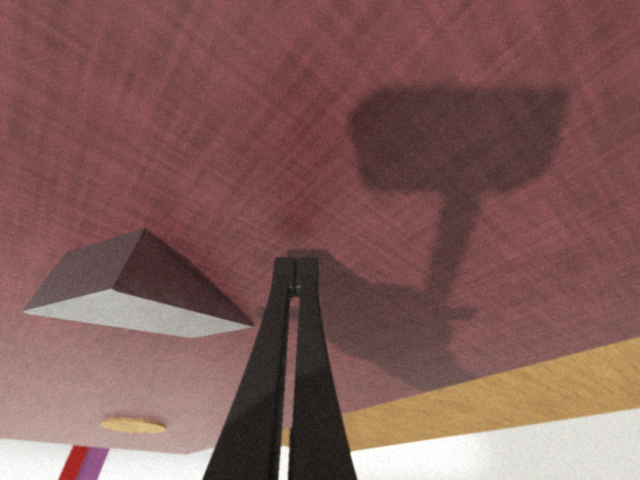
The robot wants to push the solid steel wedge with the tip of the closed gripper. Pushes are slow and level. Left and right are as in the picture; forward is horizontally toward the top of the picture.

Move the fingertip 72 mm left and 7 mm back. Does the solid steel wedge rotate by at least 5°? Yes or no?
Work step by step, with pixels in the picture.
The push goes from (297, 262) to (144, 272).
In the picture, it goes mostly left.
The center of mass is at (150, 298).
The push's line passes above the center of mass.
Pushing left, above the center of mass, turns it counterclockwise.
Answer: Yes
